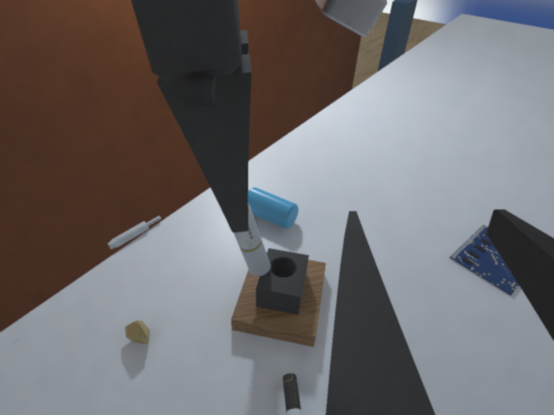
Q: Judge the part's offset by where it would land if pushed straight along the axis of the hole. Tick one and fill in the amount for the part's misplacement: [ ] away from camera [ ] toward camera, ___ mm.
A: Toward camera, 4 mm
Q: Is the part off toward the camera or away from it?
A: toward
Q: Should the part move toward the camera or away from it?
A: away
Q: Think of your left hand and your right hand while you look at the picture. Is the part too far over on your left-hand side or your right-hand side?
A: It's too far over on the left-hand side.
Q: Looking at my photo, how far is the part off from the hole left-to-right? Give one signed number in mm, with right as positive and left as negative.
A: -19 mm
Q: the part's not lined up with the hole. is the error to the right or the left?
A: to the left
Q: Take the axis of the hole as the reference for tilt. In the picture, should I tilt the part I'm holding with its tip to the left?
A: Yes
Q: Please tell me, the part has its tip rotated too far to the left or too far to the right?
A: Too far to the right.
